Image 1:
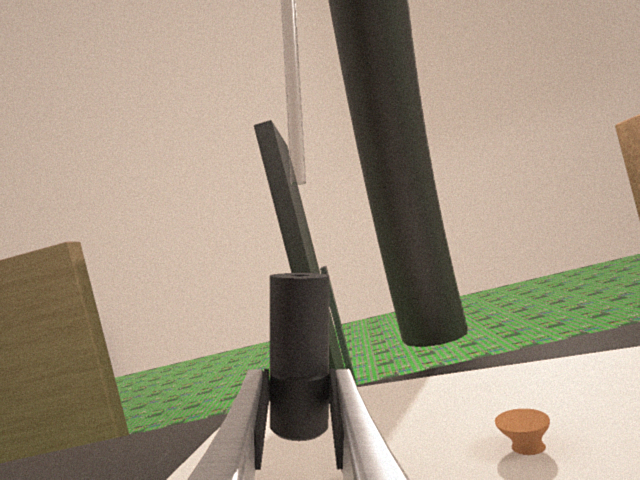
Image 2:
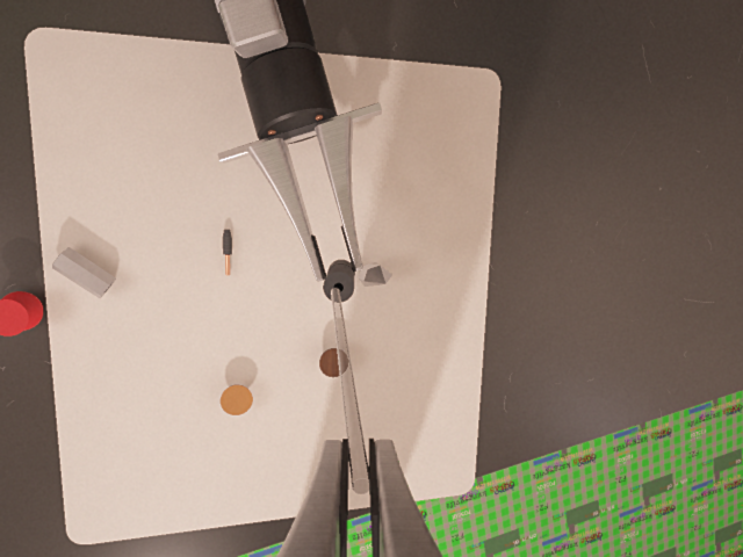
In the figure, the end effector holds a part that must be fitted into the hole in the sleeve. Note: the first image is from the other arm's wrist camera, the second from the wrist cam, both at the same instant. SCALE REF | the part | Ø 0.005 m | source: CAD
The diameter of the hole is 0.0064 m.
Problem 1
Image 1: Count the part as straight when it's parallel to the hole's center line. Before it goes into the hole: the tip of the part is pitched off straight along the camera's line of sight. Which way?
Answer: Toward the lens

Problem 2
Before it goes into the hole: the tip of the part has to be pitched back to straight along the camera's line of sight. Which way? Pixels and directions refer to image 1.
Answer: Away from the lens

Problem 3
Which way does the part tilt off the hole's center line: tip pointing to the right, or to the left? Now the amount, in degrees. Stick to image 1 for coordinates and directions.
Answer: 3° right

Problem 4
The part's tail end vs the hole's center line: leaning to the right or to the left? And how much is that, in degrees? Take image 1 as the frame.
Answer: 3° left

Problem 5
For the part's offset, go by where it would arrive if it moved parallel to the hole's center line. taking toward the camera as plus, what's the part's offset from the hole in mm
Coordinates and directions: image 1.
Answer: +4 mm

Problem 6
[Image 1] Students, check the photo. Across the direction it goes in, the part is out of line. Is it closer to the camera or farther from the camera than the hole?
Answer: Closer

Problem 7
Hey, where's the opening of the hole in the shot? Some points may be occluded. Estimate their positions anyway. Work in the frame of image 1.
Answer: (299, 275)

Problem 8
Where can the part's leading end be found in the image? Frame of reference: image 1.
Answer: (298, 183)

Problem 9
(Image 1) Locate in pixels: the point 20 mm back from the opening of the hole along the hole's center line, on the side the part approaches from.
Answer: (299, 215)

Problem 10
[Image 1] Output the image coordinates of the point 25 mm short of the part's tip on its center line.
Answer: (294, 108)

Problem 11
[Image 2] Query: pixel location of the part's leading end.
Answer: (335, 292)

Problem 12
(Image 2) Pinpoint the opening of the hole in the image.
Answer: (338, 287)

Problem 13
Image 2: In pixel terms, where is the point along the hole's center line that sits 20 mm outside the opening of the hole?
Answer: (337, 294)

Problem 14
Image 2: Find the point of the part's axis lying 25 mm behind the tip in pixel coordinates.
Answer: (337, 306)

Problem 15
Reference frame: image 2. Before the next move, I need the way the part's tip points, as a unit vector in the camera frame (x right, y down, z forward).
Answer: [-0.07, -0.29, 0.95]

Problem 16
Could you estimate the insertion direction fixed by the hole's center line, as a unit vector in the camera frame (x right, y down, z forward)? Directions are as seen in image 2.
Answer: [0.01, -0.22, 0.98]

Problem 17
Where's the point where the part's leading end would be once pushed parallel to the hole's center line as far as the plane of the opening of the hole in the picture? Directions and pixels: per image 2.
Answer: (337, 281)

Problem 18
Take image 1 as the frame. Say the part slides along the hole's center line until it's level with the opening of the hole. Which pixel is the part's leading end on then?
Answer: (298, 276)

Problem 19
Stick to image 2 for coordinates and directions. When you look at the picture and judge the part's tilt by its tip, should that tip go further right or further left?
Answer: The tip should go further right.

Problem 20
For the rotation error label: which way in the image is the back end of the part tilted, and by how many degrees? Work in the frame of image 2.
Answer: Right, 5°
